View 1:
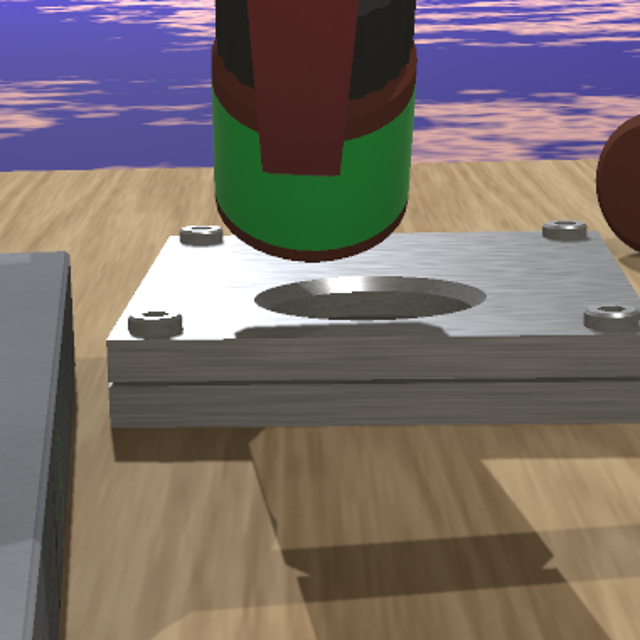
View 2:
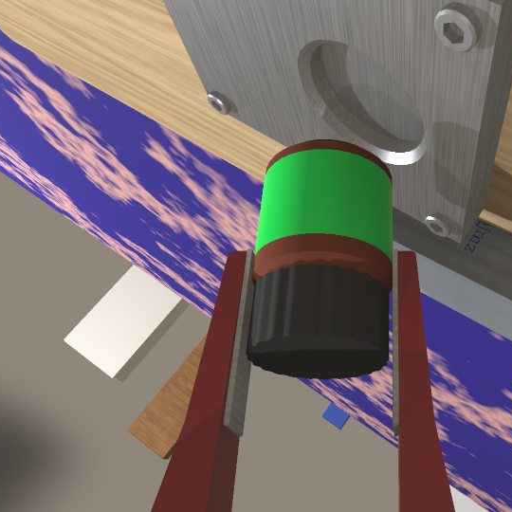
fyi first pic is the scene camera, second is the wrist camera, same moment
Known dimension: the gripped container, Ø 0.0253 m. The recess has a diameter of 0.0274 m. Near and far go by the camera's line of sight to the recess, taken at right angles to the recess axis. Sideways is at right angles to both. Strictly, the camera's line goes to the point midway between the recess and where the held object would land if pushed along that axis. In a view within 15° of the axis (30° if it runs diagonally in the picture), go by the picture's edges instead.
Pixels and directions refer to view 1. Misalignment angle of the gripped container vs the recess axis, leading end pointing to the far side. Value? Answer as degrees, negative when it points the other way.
34
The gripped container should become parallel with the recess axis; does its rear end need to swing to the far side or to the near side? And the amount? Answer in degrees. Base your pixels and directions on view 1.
Far side, 34°
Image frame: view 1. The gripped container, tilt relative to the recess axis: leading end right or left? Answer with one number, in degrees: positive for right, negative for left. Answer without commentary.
-2
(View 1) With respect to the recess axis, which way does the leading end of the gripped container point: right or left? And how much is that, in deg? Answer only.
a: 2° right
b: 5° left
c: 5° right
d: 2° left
d
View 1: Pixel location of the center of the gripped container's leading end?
(311, 206)
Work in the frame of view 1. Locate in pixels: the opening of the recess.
(370, 297)
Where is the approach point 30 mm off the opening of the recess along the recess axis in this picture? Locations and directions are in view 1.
(368, 68)
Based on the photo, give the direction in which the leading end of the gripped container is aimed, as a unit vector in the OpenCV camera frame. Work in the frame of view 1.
[-0.01, 0.63, 0.77]
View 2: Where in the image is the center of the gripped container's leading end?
(329, 173)
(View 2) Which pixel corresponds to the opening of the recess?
(360, 107)
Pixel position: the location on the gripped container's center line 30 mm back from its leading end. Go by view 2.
(321, 310)
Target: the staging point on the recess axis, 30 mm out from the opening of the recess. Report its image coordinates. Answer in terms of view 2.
(265, 219)
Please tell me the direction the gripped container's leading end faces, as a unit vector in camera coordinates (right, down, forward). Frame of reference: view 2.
[0.00, -0.88, 0.48]
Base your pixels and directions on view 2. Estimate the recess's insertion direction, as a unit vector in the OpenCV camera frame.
[0.56, -0.76, 0.34]
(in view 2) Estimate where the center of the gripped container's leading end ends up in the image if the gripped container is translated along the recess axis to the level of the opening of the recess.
(364, 132)
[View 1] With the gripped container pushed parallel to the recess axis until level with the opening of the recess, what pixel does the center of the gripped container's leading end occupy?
(312, 298)
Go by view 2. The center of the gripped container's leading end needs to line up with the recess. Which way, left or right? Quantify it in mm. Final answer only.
Left, 3.8 mm
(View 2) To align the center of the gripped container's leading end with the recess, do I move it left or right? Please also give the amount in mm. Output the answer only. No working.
Left, 3.8 mm
